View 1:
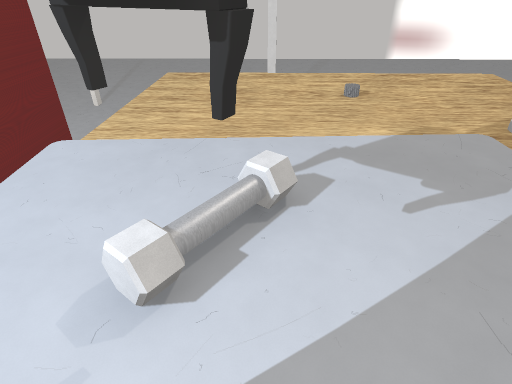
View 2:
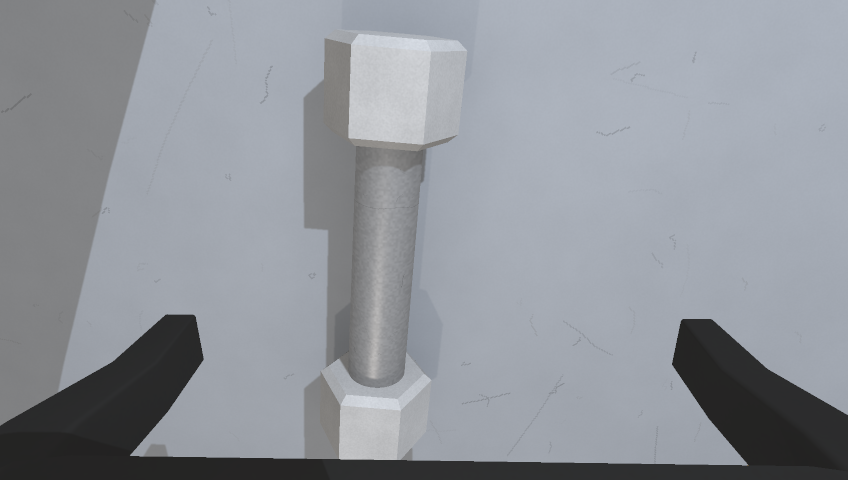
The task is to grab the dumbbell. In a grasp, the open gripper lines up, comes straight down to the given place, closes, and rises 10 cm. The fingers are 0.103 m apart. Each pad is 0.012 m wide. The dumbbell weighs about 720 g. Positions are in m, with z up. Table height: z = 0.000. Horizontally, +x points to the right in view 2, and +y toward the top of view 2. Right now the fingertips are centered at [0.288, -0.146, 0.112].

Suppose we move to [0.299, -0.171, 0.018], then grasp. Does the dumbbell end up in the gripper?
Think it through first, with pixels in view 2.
Open fingertips: [333, 261] and [595, 263]
Their height above the table: 0.018 m
Way in: clear.
The fingers overlap it by 0.014 m from their tips.
Width at the pads: 0.023 m
Once gripped, the pads press on it head-on.
Weight: about 720 g
Center of mass: [382, 264], 0.000 m horizontally from the middle of where it's gripped
The pads can hold that.
Answer: Yes.
